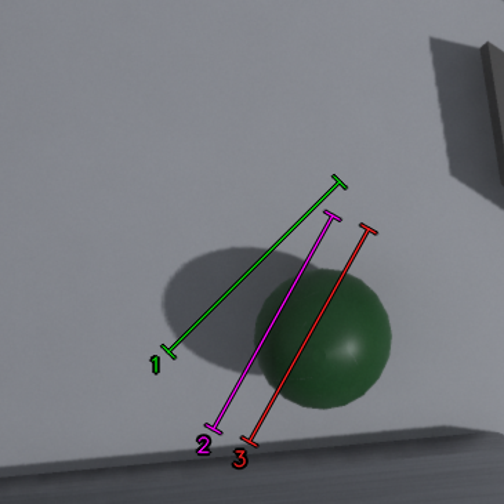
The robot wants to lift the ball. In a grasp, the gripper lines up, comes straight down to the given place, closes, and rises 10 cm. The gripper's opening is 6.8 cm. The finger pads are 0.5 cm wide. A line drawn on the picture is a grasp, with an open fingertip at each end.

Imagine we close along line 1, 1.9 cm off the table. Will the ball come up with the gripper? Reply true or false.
false
